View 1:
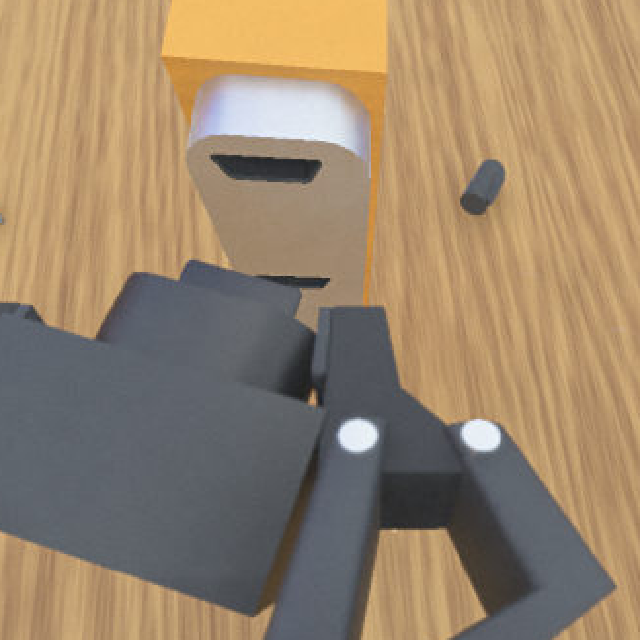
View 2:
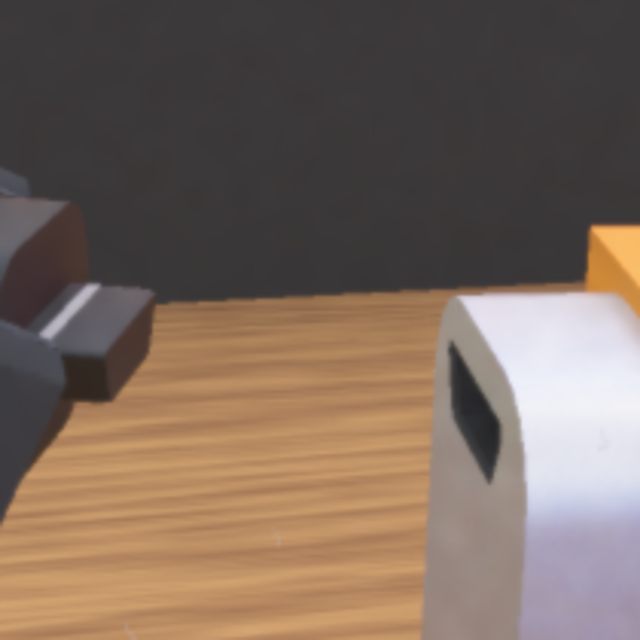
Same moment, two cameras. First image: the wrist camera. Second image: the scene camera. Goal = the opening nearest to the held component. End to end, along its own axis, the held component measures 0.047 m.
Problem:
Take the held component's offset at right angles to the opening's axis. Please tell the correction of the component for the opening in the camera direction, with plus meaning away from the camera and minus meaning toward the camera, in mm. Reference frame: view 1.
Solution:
+7.1 mm
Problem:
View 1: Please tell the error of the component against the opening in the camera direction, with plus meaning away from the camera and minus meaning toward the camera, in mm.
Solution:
-7.1 mm
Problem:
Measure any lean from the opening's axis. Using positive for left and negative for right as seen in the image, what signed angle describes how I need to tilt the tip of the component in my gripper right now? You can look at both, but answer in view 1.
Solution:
17°
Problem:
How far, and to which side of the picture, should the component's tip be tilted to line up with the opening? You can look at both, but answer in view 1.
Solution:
17° to the left
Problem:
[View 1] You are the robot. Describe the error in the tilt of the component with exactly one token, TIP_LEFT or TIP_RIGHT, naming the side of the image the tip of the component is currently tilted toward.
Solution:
TIP_RIGHT
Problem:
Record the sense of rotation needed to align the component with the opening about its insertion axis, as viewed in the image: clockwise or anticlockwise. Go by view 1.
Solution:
clockwise
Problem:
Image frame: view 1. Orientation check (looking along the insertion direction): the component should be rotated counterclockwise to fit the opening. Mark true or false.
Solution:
False
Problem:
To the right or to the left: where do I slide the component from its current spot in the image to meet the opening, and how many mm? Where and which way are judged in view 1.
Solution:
To the right, 1.6 mm
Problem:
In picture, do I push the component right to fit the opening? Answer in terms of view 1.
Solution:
Yes
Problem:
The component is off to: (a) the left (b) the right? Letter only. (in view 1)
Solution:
a
